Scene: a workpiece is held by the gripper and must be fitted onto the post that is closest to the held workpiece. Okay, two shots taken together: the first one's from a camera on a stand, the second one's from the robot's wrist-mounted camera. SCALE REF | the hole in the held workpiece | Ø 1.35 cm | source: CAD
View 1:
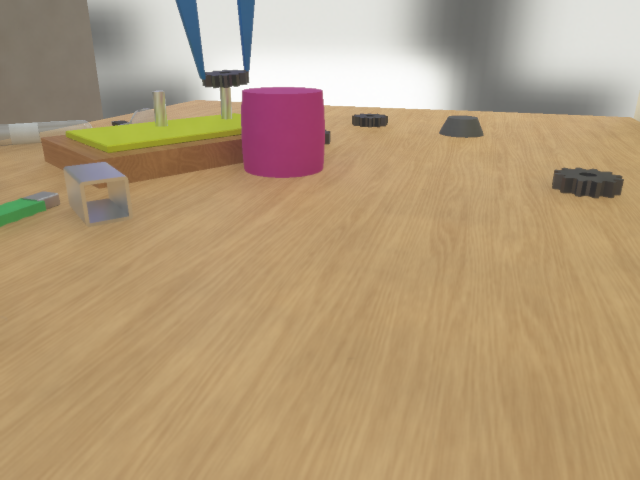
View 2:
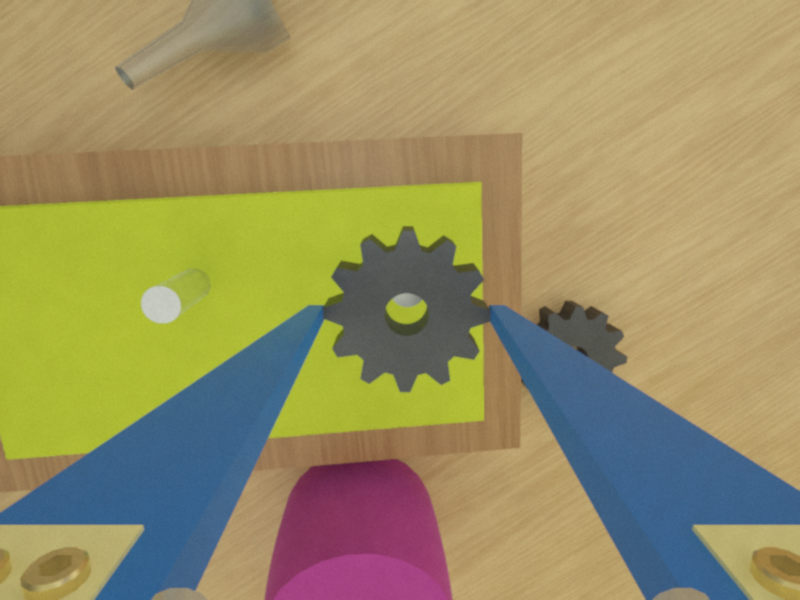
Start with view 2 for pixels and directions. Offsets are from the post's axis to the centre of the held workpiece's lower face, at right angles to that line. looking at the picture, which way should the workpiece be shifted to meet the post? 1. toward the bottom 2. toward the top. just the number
2
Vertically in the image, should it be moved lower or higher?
Higher
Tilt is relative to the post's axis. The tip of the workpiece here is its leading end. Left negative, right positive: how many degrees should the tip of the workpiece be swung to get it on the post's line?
-5°
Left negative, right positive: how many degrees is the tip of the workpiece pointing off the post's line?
5°
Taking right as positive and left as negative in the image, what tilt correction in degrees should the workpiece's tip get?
-5°
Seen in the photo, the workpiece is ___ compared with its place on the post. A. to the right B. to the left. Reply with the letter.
B
